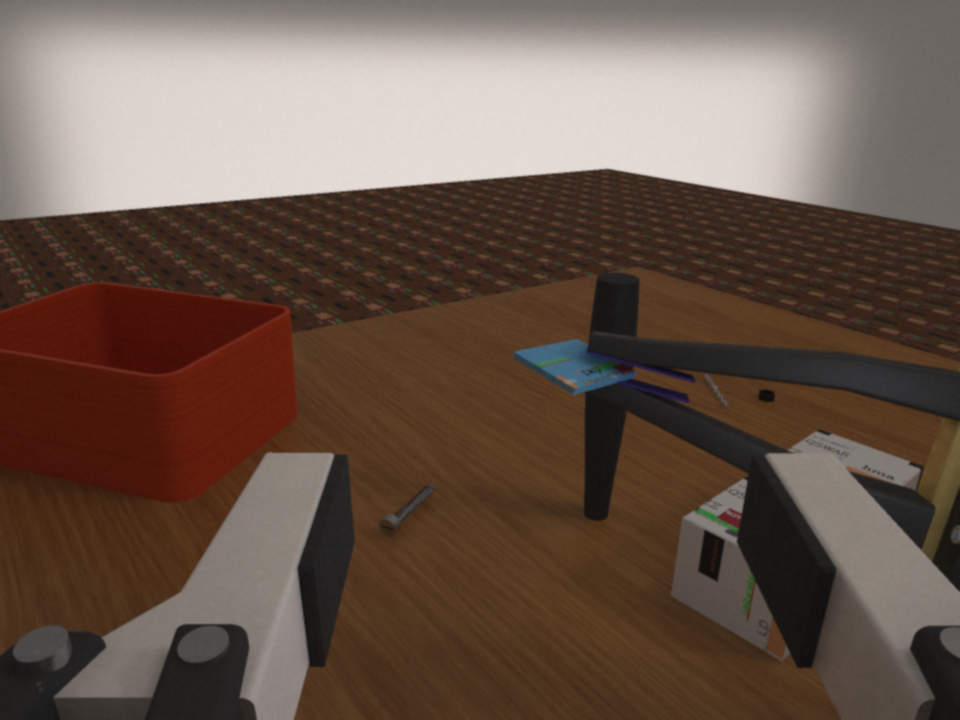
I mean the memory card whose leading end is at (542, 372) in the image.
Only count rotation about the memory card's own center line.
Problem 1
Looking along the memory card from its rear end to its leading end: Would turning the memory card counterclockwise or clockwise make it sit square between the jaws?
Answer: clockwise
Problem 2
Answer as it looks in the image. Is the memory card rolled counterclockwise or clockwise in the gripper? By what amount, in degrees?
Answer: clockwise, 10°
